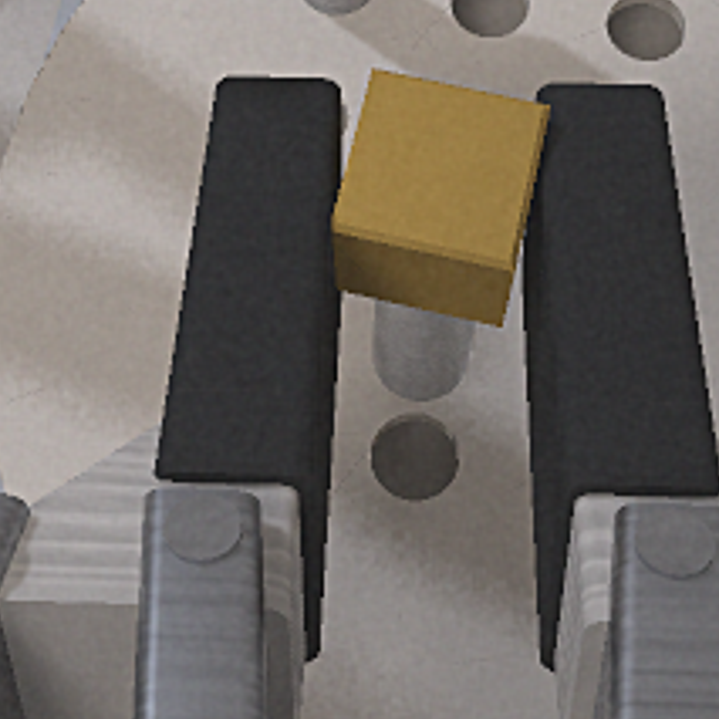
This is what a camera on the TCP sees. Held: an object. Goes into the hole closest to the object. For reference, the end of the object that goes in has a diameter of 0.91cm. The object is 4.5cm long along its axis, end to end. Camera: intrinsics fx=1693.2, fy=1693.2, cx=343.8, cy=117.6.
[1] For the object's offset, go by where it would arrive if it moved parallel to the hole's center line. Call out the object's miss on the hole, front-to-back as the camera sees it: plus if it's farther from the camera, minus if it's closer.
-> +4.5 mm
